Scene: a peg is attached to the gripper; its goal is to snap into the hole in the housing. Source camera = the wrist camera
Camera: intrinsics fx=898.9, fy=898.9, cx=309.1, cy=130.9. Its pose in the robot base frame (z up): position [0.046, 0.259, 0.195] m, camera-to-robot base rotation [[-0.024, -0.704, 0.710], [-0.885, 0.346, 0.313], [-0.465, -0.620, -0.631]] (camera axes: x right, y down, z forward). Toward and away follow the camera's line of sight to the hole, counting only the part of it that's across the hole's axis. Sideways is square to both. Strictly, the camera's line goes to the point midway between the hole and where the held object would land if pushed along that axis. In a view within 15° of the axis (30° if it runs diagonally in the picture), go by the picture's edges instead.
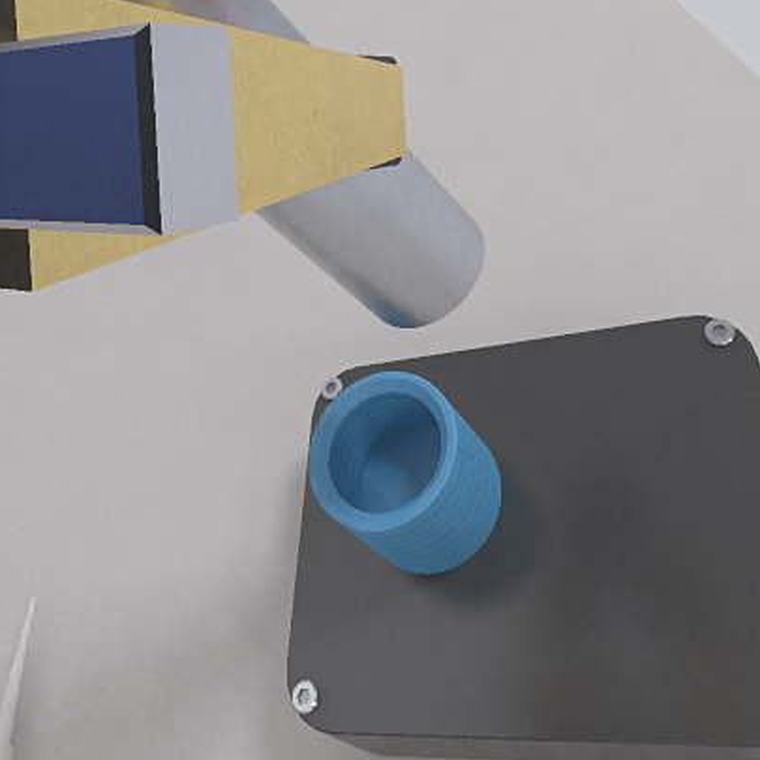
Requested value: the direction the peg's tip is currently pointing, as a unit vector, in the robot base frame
[-0.03, -0.15, -0.99]
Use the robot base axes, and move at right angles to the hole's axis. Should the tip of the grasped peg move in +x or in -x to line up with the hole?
-x
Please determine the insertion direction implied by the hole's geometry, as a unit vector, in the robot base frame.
[0.00, 0.00, -1.00]
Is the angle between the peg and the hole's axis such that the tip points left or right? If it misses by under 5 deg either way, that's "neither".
right
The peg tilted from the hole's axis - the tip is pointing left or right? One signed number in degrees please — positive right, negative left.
6
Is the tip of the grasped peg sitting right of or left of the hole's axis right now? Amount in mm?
right, 26.6 mm
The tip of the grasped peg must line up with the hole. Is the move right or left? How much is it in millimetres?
left, 26.6 mm
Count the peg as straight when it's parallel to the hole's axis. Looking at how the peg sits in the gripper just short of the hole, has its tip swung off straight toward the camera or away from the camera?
Its tip has swung 6° toward the camera.
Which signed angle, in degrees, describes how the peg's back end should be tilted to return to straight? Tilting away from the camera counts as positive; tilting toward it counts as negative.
-6°
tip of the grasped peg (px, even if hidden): [430, 272]
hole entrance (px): [379, 446]
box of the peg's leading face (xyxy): [383, 224, 479, 322]
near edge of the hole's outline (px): [413, 491]
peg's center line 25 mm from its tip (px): [343, 188]
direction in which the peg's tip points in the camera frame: [0.59, 0.58, 0.56]
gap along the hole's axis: 30.6 mm
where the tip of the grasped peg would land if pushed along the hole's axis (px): [492, 357]
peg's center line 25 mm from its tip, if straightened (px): [365, 183]
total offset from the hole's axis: 26.7 mm
